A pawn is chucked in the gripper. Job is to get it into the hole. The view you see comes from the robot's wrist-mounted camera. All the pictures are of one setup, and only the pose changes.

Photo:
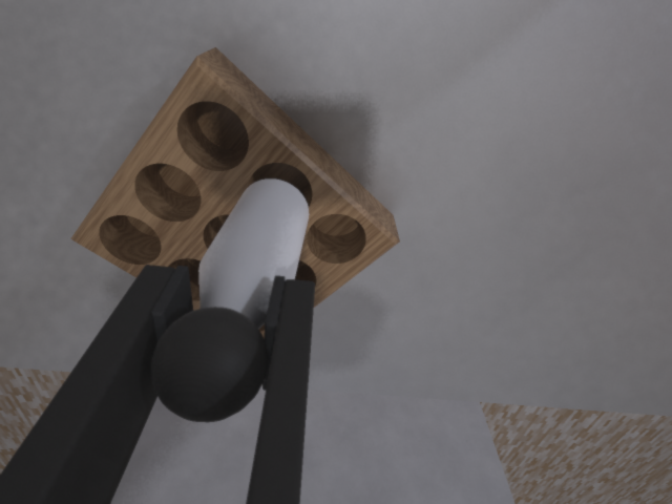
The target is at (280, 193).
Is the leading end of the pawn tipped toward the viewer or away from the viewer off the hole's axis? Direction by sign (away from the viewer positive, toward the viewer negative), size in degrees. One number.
2
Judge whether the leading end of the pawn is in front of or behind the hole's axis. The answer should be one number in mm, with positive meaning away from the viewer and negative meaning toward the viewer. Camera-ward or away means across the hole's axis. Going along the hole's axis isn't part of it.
-2.7

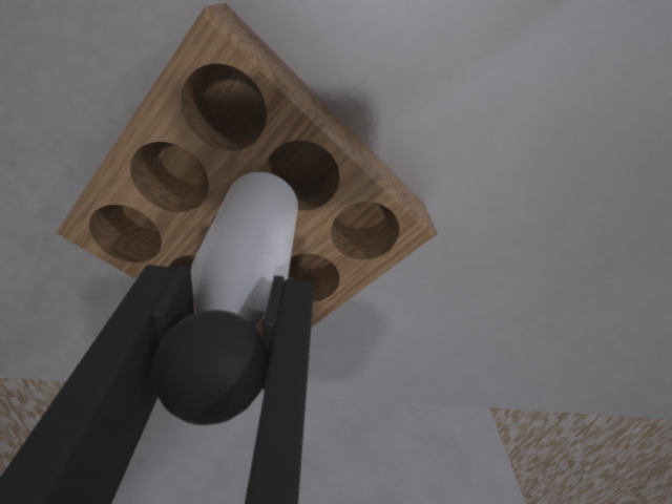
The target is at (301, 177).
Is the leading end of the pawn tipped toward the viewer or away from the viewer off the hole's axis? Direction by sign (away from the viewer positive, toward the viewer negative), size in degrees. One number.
0
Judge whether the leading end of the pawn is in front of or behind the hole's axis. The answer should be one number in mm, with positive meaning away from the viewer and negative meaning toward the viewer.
11.8

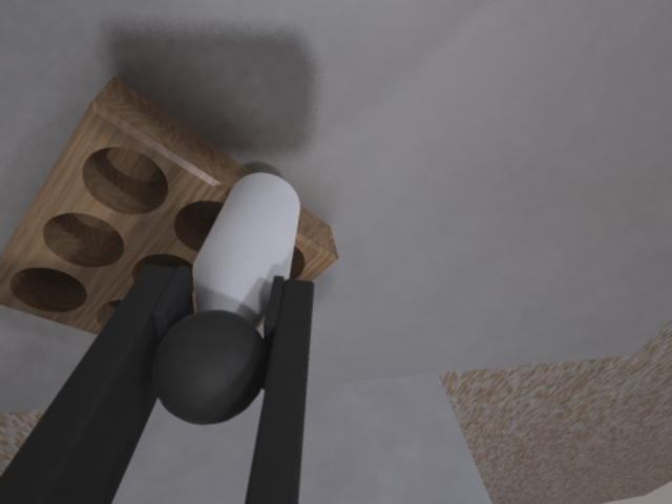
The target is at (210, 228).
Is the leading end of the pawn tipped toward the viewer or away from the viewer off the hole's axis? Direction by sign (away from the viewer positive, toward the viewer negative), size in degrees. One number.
4
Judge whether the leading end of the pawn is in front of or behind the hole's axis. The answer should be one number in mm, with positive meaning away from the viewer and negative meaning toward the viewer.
-17.3
